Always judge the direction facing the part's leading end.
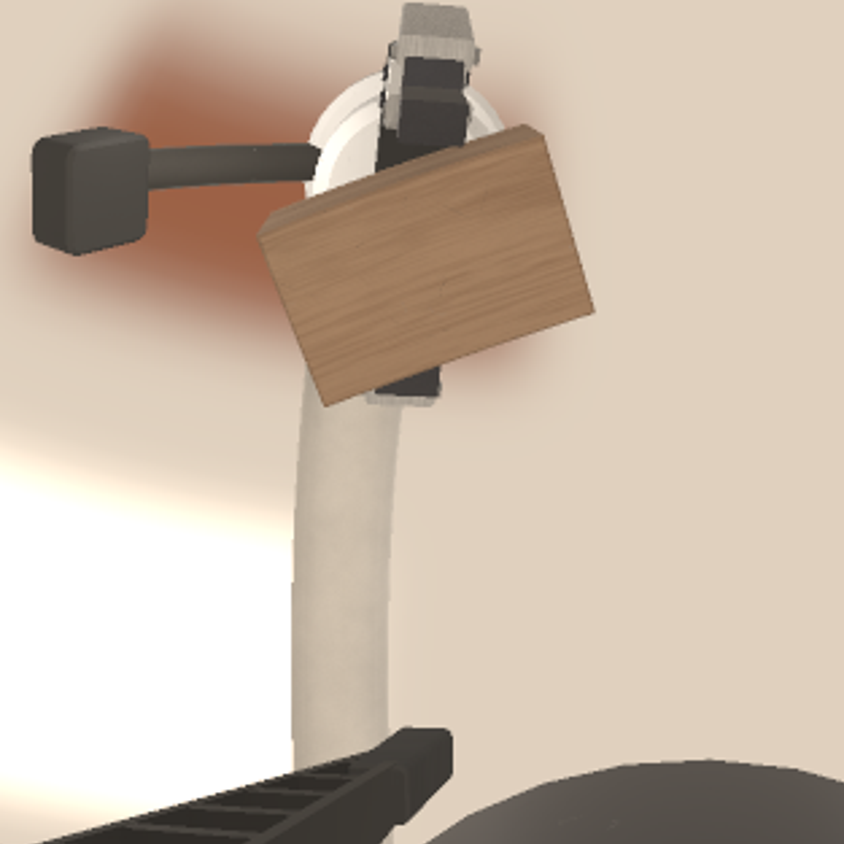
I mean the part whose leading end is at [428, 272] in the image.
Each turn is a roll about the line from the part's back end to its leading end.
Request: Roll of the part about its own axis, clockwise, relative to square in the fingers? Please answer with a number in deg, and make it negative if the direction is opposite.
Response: -24
